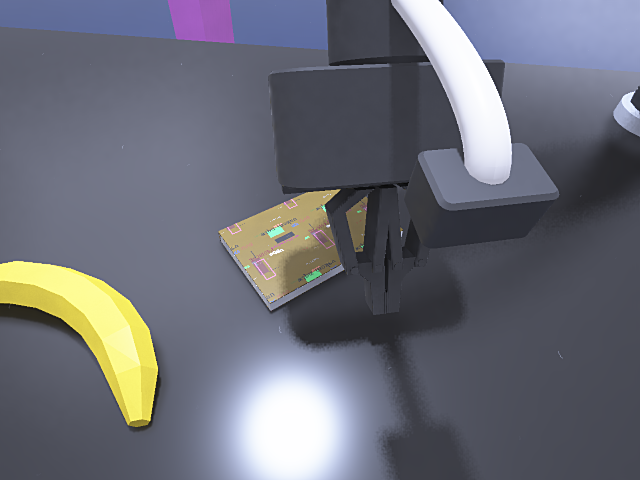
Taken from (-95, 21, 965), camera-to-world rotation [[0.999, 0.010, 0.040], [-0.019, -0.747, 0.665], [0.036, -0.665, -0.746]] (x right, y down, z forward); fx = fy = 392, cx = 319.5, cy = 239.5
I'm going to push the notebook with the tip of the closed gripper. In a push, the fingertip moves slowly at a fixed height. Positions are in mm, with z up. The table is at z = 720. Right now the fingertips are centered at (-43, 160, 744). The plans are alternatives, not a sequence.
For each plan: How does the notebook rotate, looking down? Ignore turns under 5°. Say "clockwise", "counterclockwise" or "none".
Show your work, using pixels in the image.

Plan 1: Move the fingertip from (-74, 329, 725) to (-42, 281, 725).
Center of mass: (311, 235)
Path: (326, 168) to (363, 202)
Looking along the push, its line passes 62 mm left of the center of mass.
Pushing on the left turns it clockwise.
Answer: clockwise

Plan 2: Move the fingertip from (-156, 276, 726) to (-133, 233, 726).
Center of mass: (311, 235)
Path: (235, 204) to (257, 240)
Looking along the push, its line passes 42 mm right of the center of mass.
Pushing on the right turns it counterclockwise.
Answer: counterclockwise

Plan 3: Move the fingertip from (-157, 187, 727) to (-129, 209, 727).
Center of mass: (311, 235)
Path: (218, 287) to (260, 263)
The line of the push goes through the center of mass.
That leaves almost no lever to turn it.
Answer: none
